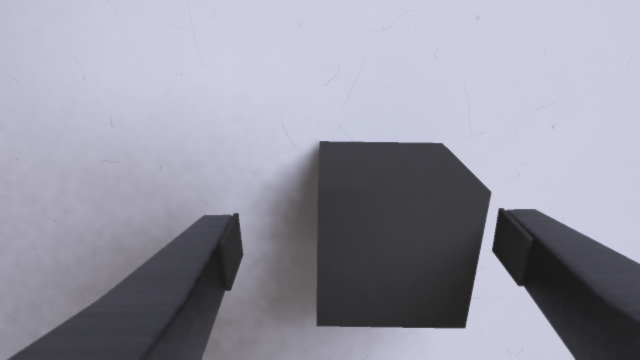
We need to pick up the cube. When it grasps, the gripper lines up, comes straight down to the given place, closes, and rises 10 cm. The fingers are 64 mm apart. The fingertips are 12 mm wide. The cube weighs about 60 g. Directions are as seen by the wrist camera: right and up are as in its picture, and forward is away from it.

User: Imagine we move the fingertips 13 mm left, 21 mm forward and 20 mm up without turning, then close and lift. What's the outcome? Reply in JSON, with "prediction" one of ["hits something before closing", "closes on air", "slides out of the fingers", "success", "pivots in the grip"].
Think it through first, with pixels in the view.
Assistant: Open fingertips: (212, 159) and (420, 155)
Their height above the table: 10 mm
Way in: a finger hits the cube at (455, 191).
Answer: {"prediction": "hits something before closing"}

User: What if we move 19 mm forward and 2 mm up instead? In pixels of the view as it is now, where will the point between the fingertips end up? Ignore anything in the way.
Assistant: (359, 216)

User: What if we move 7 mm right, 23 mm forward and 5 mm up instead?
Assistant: (380, 206)
